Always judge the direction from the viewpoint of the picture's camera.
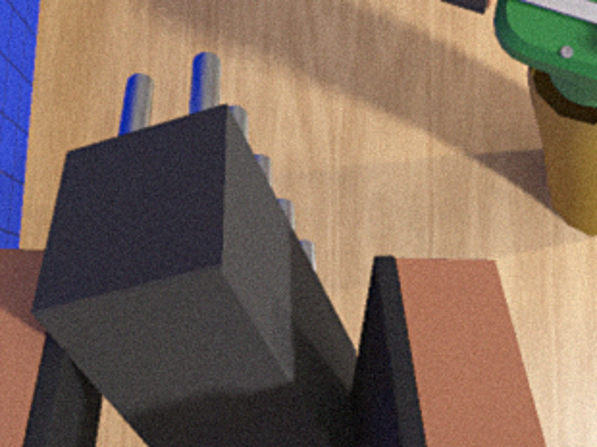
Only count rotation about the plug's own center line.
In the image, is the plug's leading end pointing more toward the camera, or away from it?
Away
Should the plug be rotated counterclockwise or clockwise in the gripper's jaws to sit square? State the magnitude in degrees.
Clockwise, 23°
